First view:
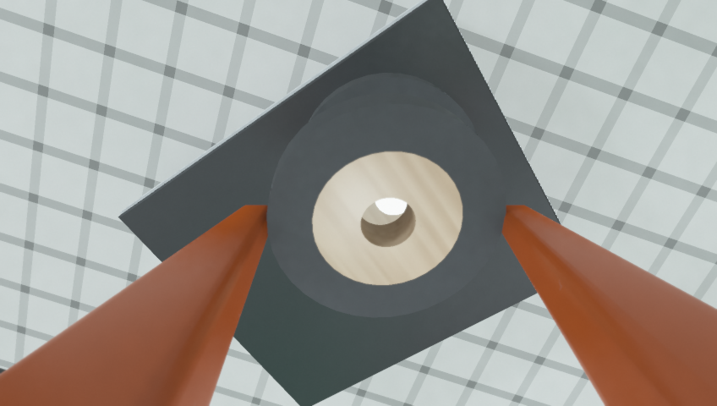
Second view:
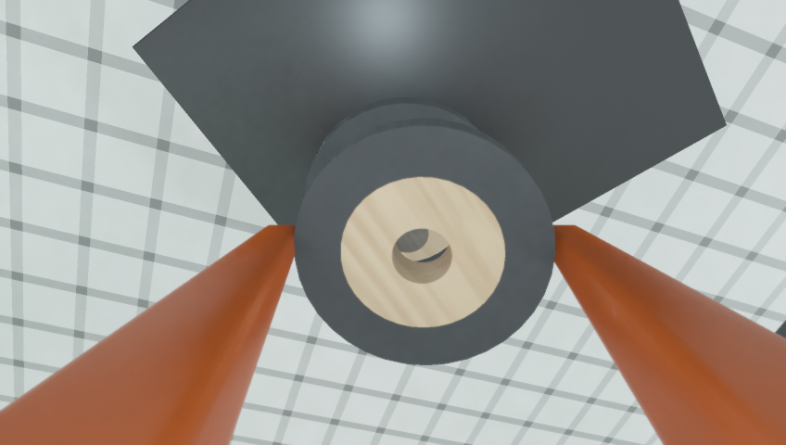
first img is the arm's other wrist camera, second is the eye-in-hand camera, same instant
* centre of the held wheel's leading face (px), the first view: (381, 202)
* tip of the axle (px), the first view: (394, 197)
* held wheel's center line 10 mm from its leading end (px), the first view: (387, 221)
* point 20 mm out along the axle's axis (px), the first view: (402, 234)
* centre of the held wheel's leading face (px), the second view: (422, 237)
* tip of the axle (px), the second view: (407, 234)
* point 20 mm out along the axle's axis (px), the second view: (411, 277)
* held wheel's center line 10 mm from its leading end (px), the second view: (421, 255)
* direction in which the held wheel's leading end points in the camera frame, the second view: [0.08, -0.35, 0.93]
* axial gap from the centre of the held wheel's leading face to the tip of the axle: 2.5 mm
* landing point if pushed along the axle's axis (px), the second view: (421, 232)
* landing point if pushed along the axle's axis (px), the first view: (381, 198)

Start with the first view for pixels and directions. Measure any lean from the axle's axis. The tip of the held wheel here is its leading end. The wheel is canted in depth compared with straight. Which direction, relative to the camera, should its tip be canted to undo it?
Away from the camera

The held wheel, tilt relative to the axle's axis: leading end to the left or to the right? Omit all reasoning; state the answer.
left

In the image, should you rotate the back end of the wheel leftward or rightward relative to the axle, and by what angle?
Leftward, 3.8°
